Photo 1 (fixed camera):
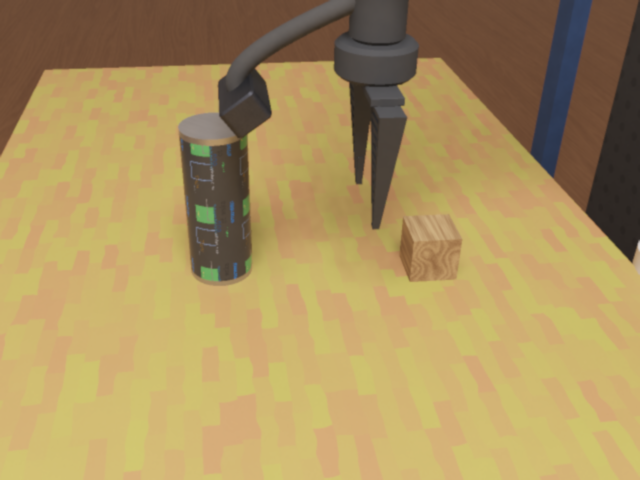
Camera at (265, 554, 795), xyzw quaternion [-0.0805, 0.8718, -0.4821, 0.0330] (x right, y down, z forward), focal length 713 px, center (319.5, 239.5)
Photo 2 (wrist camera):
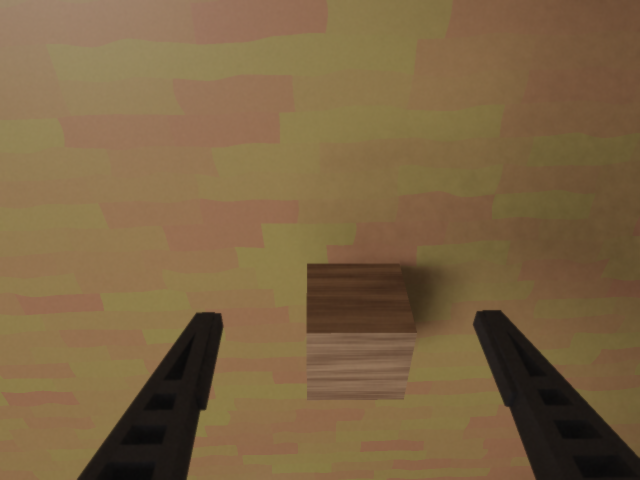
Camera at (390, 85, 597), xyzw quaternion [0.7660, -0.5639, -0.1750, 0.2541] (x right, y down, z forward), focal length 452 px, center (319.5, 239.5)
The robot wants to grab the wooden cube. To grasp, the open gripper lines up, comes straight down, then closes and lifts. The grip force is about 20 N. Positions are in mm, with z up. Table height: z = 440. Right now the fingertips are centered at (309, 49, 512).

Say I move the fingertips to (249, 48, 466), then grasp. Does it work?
No.

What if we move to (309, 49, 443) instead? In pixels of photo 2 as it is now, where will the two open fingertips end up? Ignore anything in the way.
(250, 188) and (421, 188)

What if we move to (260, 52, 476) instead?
(206, 336) and (378, 335)

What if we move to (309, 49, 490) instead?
(233, 267) and (453, 265)

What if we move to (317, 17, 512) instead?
(345, 324) and (591, 322)
